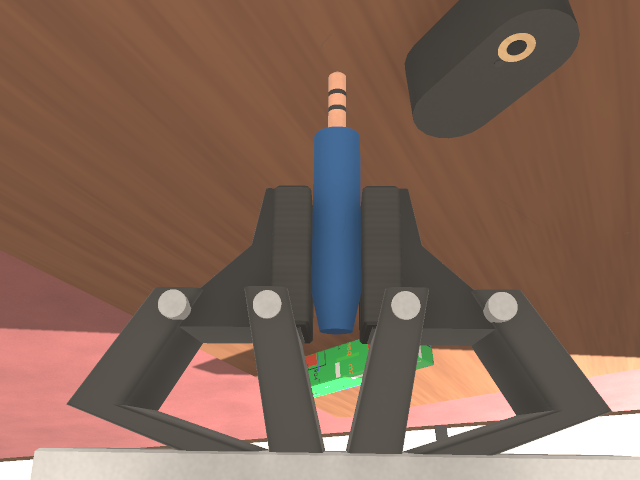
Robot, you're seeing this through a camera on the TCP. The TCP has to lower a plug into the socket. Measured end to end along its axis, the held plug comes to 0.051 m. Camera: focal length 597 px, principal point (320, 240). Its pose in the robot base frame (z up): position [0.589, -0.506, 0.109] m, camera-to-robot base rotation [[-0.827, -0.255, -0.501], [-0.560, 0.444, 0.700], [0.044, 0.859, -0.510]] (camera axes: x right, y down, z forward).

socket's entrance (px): (516, 47)
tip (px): (337, 75)
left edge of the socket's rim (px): (506, 50)
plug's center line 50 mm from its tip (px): (336, 323)
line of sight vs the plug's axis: 56°
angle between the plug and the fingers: 0°
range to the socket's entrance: 13.9 cm
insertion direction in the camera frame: [-0.04, -0.86, 0.51]
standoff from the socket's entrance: 9 mm
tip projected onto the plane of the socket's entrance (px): (334, 45)
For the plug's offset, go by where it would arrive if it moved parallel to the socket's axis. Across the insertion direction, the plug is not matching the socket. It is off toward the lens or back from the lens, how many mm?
Toward the lens, 13 mm.
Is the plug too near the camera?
Yes
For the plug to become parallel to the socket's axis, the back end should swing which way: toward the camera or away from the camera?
toward
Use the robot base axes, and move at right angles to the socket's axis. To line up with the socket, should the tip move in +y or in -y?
-y
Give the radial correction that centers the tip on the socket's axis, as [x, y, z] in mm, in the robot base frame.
[-33.1, -19.9, 0.0]
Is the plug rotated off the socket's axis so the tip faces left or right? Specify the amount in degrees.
right, 7°
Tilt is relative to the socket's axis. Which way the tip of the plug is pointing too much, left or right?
It points too much to the right.
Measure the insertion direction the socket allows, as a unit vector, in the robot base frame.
[0.00, 0.00, -1.00]
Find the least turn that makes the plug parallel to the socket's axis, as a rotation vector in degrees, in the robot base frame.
[12, 4, 0]
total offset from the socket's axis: 39 mm
